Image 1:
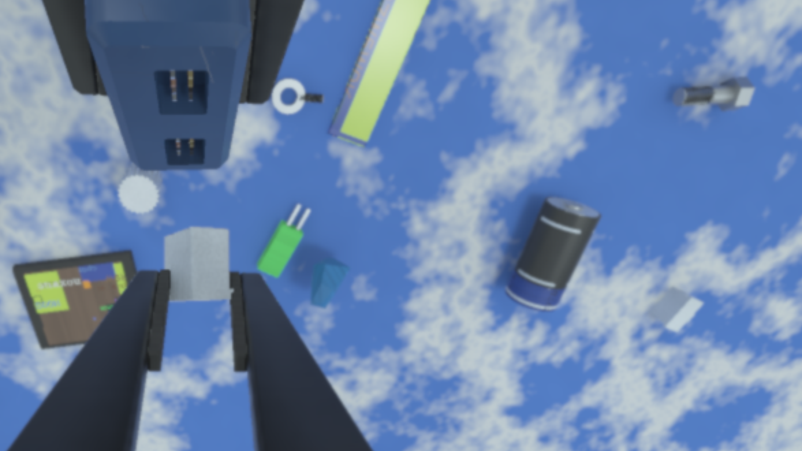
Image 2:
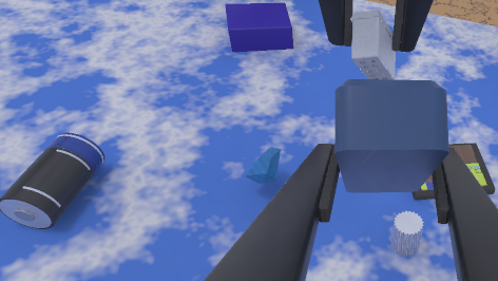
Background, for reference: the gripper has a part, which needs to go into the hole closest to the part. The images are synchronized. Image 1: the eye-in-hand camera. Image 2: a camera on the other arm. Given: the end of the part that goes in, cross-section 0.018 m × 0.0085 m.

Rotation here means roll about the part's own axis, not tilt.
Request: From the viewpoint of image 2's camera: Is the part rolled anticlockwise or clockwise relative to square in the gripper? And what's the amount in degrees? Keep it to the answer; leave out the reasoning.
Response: anticlockwise, 22°
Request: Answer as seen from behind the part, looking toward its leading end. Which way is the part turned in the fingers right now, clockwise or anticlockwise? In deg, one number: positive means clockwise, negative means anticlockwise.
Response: 22
